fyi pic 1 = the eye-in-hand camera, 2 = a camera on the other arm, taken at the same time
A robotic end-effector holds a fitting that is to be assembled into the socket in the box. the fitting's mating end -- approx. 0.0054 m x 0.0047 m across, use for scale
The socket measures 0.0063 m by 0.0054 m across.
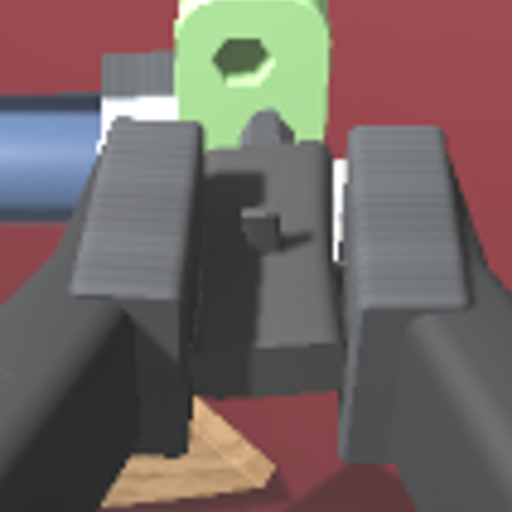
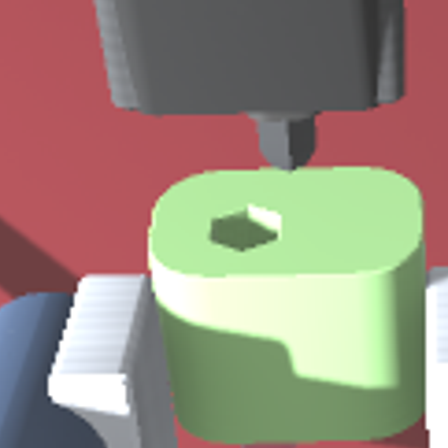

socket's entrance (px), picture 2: (245, 227)
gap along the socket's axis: 5 mm
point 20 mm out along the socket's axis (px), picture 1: (241, 187)
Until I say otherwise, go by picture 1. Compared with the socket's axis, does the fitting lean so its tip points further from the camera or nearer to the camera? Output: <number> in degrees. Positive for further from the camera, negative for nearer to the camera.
0
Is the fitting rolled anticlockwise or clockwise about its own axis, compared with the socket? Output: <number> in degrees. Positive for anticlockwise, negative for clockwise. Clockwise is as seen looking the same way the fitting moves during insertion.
7
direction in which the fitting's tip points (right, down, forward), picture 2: [0.01, 0.79, 0.62]
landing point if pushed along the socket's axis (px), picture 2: (294, 209)
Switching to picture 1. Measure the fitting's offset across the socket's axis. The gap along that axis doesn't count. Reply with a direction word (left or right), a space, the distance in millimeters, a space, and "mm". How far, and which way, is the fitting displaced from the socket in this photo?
right 2 mm
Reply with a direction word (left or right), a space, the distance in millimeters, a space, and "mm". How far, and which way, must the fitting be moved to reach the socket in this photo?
left 2 mm
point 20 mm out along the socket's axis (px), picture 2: (220, 15)
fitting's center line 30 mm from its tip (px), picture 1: (269, 339)
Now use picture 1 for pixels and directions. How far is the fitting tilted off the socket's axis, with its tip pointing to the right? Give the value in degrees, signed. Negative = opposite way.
0
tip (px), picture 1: (266, 120)
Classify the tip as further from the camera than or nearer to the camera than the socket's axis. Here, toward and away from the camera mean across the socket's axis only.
further
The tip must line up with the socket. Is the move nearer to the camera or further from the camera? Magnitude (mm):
nearer, 4 mm
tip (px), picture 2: (289, 161)
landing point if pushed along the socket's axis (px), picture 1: (266, 92)
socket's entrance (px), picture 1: (243, 61)
